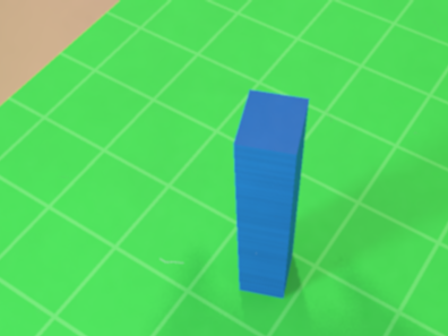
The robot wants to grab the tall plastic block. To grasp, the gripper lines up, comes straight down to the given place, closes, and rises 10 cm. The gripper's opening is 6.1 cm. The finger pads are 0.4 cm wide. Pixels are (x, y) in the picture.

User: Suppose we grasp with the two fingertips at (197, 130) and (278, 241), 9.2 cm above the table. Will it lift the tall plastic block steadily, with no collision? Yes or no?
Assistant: No
